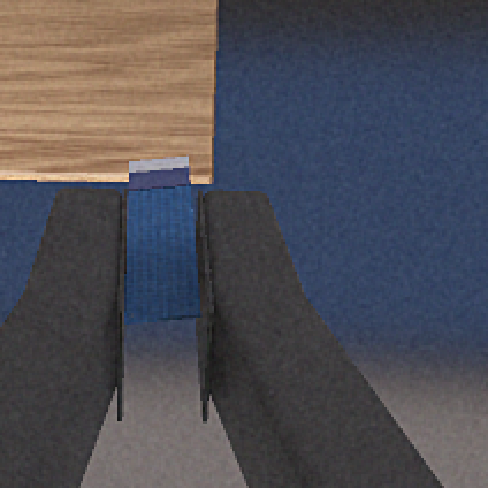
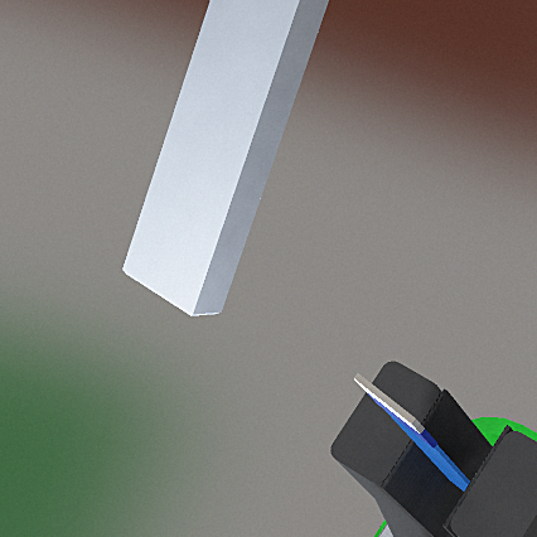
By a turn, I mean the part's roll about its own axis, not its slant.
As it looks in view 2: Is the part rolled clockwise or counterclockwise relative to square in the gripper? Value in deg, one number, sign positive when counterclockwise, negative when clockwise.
-7
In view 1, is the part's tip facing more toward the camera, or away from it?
Away
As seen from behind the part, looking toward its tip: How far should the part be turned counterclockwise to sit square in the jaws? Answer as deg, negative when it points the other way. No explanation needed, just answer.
-7
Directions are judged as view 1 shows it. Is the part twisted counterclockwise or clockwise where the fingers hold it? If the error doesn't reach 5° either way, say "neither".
Counterclockwise
